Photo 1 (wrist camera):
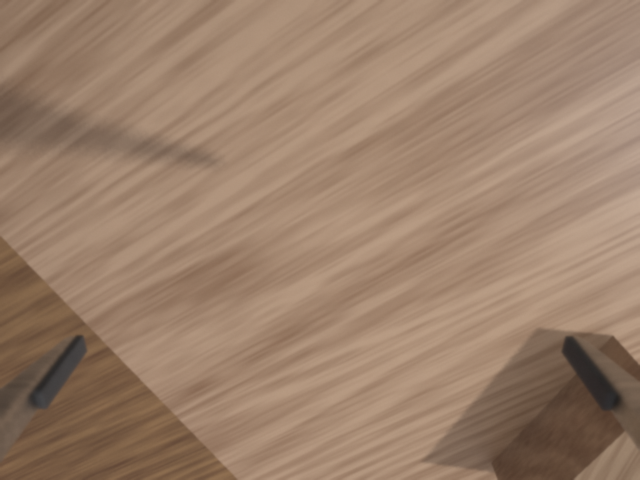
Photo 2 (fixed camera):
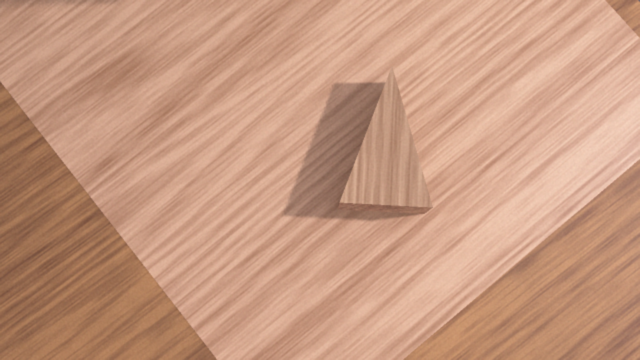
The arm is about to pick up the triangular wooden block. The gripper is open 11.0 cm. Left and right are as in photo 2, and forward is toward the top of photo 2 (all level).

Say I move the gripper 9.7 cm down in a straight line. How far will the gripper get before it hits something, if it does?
About 9.3 cm
